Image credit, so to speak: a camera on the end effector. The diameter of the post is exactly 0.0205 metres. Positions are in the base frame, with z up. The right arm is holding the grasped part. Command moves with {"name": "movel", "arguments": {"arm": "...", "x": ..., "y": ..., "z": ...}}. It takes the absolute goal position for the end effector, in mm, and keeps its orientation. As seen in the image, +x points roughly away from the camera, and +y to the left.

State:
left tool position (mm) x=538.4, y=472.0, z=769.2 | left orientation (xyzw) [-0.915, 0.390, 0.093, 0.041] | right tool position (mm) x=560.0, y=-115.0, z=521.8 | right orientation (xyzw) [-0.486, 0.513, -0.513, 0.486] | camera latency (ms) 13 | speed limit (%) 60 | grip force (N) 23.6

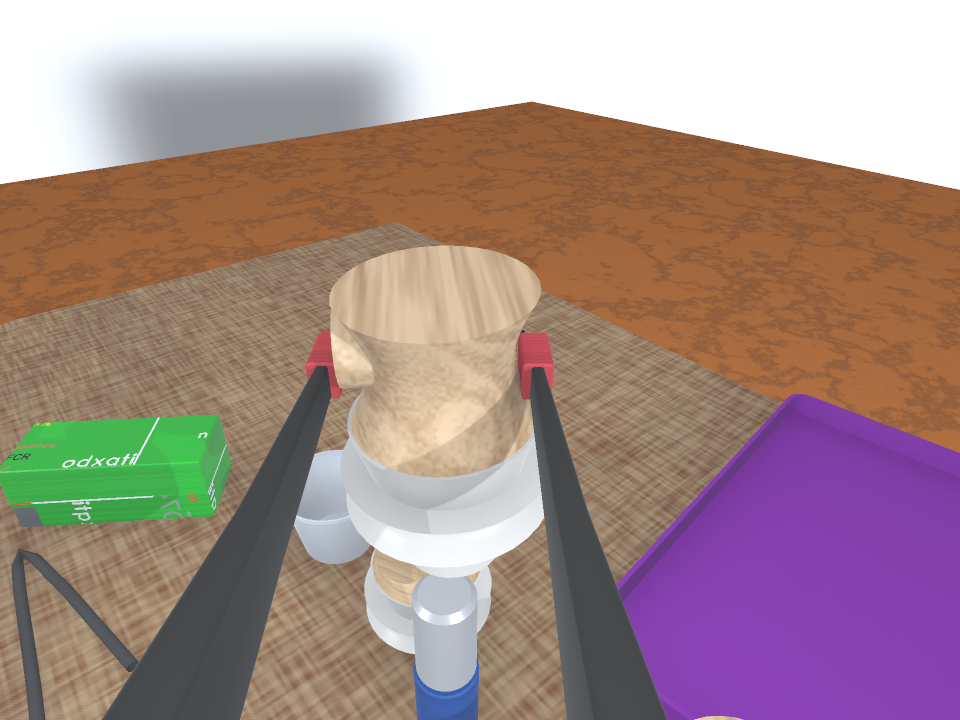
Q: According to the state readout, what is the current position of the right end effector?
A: x=560.0, y=-115.0, z=521.8
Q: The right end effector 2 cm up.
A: {"name": "movel", "arguments": {"arm": "right", "x": 560.0, "y": -115.0, "z": 541.8}}
